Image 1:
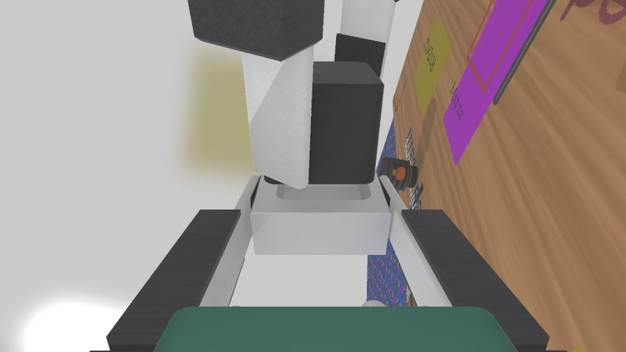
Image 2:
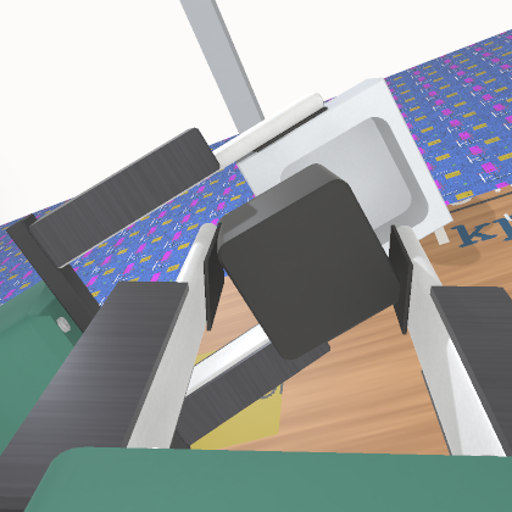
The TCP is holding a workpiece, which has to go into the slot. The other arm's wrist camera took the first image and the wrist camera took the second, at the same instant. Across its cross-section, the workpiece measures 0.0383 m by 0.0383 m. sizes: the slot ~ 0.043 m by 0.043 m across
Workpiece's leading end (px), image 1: (318, 160)
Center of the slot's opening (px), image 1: (322, 176)
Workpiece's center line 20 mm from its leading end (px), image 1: (318, 110)
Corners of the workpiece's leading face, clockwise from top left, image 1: (276, 141), (359, 141), (373, 184), (265, 184)
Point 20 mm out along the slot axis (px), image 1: (323, 138)
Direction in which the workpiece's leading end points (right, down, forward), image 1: [0.00, 0.87, 0.49]
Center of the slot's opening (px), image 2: (356, 194)
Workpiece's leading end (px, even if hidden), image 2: (296, 241)
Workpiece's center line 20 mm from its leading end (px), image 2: (306, 259)
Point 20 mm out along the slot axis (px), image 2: (370, 205)
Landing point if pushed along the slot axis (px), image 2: (288, 225)
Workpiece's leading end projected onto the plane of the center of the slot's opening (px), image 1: (318, 206)

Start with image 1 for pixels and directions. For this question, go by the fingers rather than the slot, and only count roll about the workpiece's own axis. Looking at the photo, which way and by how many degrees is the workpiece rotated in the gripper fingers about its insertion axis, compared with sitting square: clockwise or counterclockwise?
counterclockwise, 30°

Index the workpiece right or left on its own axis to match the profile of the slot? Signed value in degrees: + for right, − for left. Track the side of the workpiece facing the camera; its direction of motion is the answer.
0

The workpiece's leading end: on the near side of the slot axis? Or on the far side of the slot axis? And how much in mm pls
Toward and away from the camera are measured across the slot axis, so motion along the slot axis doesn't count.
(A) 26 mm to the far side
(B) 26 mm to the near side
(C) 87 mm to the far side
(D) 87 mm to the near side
B

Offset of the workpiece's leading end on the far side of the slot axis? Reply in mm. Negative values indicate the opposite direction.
-26

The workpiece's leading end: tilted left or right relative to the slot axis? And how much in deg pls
0 degrees

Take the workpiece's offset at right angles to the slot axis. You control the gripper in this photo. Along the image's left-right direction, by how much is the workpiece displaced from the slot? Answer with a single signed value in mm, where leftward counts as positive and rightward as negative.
+2 mm

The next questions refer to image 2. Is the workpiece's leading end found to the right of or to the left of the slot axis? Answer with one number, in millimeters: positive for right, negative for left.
-24
